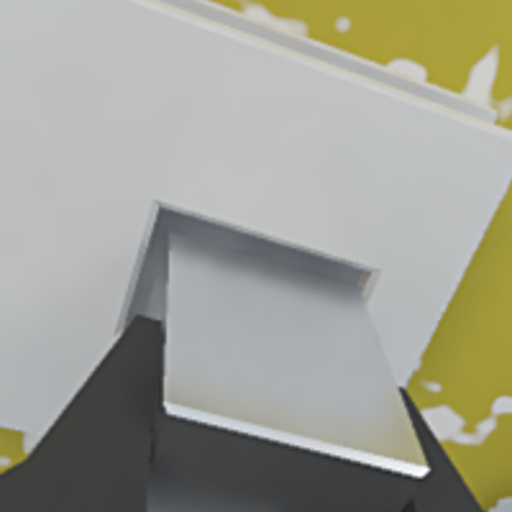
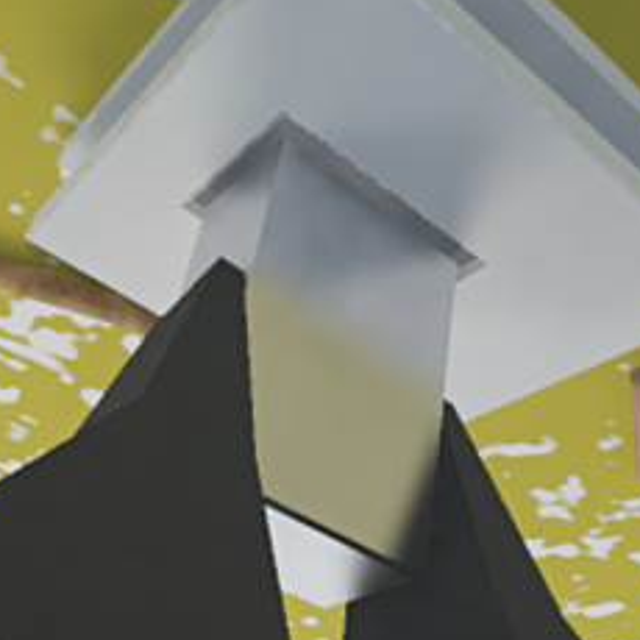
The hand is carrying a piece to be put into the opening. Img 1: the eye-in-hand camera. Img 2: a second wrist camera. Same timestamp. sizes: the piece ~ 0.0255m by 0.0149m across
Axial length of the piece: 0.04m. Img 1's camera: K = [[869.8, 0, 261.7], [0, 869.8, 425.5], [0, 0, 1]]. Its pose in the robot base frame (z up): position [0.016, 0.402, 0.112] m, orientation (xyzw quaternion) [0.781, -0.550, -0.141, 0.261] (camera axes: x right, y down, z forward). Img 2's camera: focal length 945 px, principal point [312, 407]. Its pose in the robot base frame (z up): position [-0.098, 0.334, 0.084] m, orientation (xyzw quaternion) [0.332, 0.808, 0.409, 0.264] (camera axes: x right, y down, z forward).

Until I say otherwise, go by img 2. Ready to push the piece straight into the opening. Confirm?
Yes. It's lined up and straight, so slide it straight in.
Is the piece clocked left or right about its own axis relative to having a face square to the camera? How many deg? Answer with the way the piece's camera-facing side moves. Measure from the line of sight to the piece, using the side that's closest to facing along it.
Right, 32°
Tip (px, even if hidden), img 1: [248, 309]
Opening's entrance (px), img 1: [246, 305]
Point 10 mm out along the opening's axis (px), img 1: [250, 341]
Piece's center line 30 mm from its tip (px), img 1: [265, 442]
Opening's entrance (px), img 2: [334, 235]
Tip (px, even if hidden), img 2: [333, 232]
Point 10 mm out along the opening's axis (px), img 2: [321, 302]
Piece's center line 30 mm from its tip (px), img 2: [288, 457]
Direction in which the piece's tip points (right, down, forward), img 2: [0.16, -0.83, 0.53]
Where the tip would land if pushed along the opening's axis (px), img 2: [333, 231]
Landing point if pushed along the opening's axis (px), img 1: [248, 308]
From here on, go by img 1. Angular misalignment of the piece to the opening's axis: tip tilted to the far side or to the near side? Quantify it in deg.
0°
